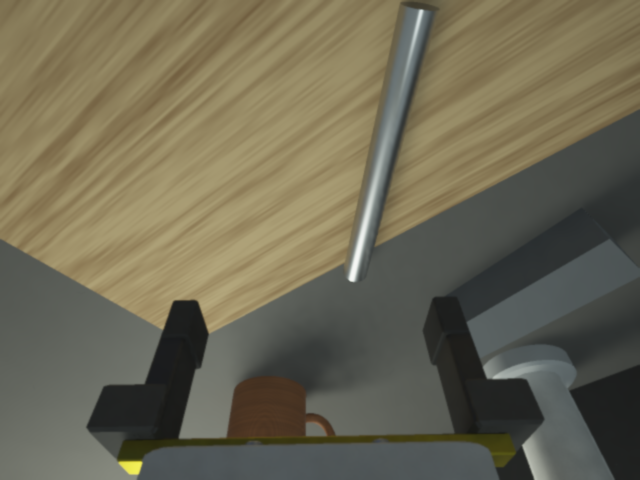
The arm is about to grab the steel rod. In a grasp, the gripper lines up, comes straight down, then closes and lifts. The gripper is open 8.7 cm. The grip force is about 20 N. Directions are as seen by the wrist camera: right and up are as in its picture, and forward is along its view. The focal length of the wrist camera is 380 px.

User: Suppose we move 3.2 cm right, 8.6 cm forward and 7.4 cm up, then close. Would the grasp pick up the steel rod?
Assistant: Yes

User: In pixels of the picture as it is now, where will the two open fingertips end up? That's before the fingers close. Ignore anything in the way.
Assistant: (298, 168) and (439, 167)

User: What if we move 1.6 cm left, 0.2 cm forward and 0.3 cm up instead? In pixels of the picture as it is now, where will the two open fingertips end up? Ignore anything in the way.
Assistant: (164, 309) and (384, 306)

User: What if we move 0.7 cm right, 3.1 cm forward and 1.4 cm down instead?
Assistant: (239, 334) and (423, 331)

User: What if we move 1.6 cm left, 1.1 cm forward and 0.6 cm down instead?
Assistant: (174, 326) and (381, 323)
